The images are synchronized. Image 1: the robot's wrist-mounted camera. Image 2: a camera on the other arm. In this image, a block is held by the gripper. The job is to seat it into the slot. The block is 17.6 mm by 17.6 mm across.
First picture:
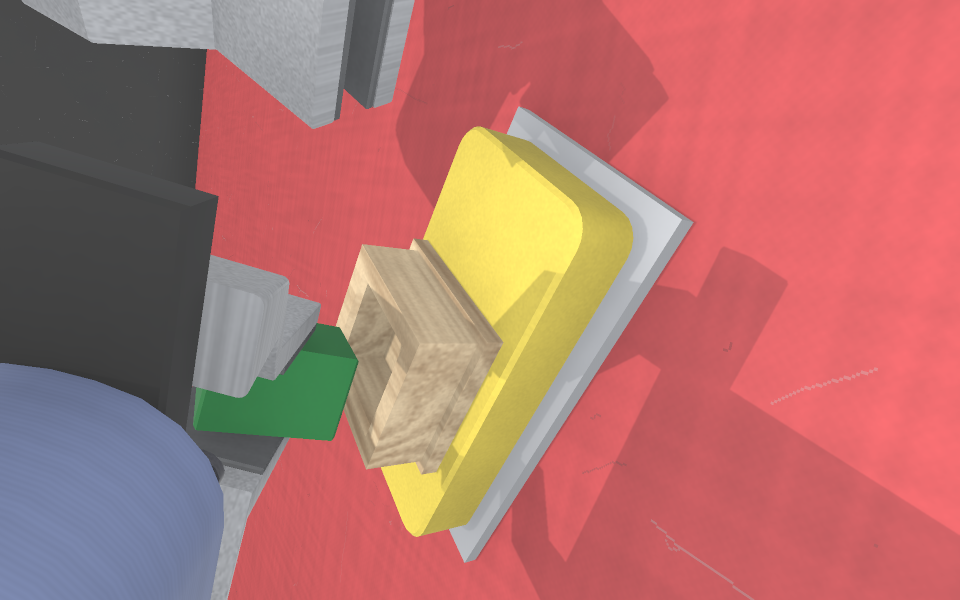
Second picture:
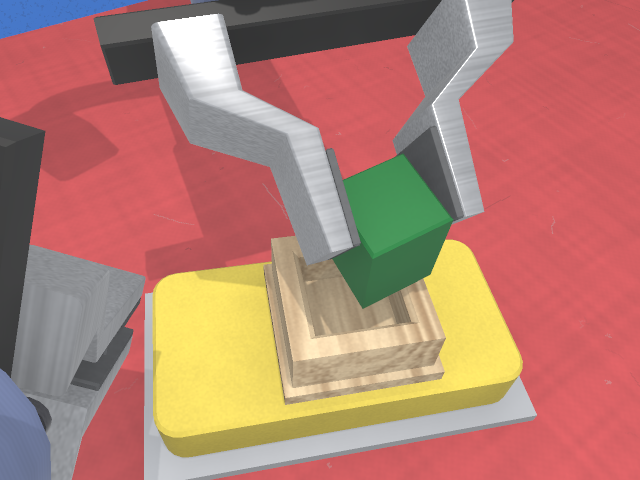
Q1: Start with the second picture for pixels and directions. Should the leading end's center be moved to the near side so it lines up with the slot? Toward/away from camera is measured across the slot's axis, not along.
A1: Yes

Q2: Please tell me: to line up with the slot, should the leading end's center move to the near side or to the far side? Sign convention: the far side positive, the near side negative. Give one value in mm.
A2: -4.3

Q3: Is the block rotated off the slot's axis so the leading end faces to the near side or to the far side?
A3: Far side

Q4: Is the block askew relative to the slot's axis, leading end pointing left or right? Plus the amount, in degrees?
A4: Right, 0.1°

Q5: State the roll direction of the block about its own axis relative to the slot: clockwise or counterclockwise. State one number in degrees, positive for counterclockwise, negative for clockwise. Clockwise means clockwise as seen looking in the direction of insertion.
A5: +17.3

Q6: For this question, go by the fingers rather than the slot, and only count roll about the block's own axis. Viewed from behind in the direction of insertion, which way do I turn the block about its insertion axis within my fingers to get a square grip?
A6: Clockwise
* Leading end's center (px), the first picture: (338, 381)
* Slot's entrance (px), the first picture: (364, 353)
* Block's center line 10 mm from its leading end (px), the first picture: (289, 374)
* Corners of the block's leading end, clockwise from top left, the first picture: (341, 331), (358, 361), (334, 437), (320, 398)
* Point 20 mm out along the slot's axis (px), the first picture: (265, 354)
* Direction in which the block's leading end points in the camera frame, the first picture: [0.84, 0.21, 0.49]
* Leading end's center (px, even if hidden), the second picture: (376, 261)
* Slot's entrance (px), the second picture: (353, 285)
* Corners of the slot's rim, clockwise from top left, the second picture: (298, 254), (386, 243), (412, 318), (315, 333)
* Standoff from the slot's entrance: 4.8 mm
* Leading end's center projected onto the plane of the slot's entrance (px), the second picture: (373, 273)
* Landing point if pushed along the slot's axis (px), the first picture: (360, 380)

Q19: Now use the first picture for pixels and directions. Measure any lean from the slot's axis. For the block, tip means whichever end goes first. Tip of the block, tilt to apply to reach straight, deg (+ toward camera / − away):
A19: -4.6°
